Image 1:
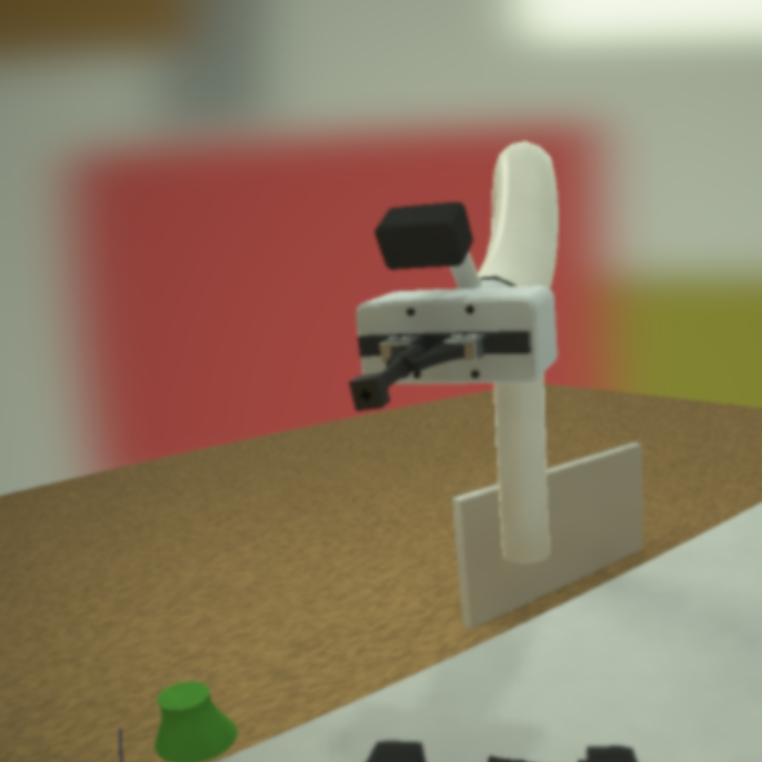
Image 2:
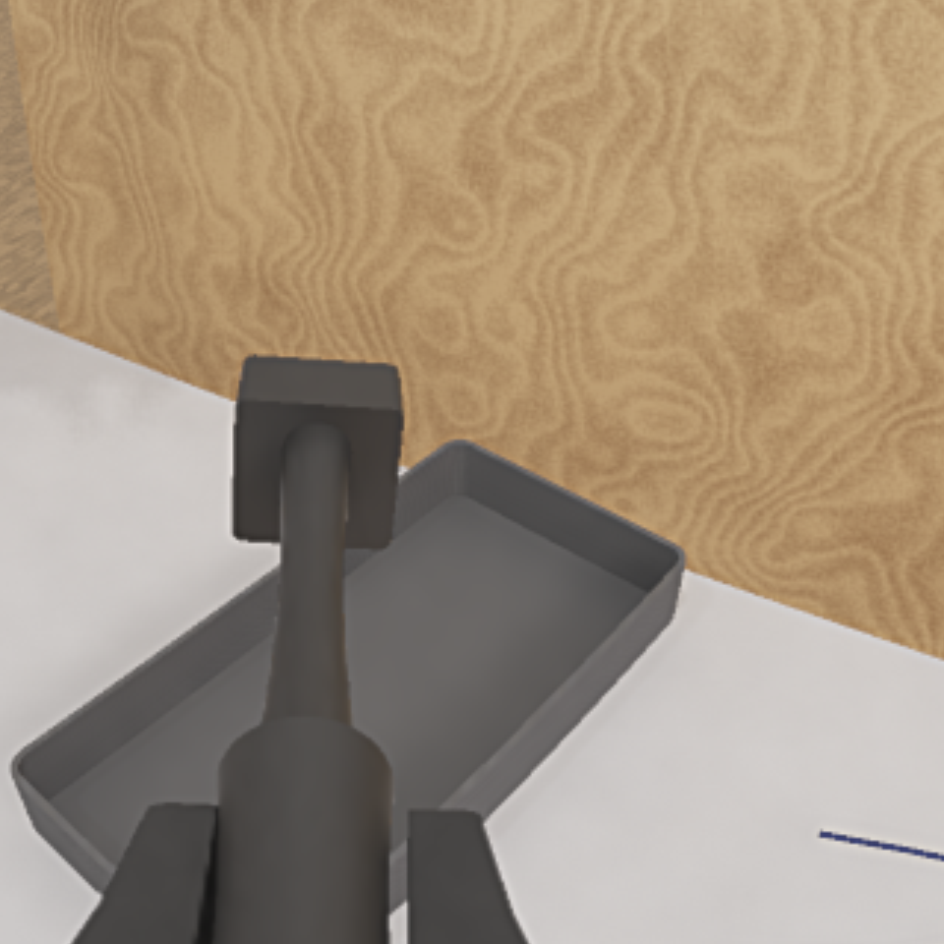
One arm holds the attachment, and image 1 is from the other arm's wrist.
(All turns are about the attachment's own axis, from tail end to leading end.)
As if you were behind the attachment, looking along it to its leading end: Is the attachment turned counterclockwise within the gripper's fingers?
no
